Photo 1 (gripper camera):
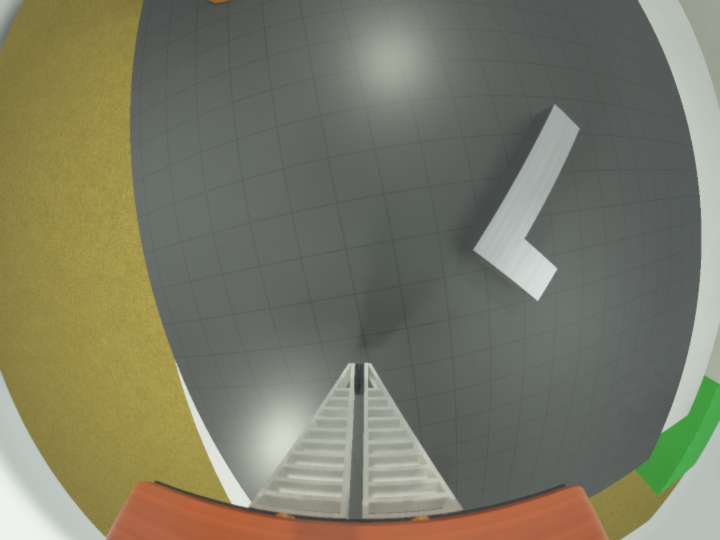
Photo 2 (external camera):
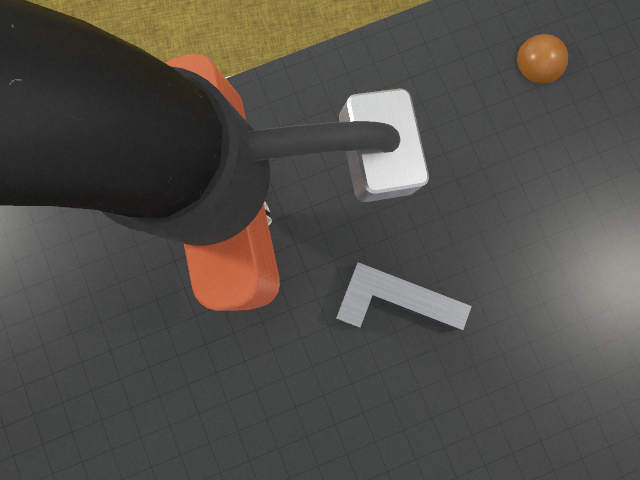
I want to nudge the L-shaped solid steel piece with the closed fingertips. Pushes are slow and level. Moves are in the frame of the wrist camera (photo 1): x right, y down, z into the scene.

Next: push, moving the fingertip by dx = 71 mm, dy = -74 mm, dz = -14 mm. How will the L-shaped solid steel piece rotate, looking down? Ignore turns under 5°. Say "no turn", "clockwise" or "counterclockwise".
no turn

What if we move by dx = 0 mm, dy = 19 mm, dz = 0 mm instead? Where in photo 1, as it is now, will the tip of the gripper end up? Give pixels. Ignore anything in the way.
[359, 404]

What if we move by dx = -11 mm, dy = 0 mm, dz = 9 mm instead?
[338, 363]
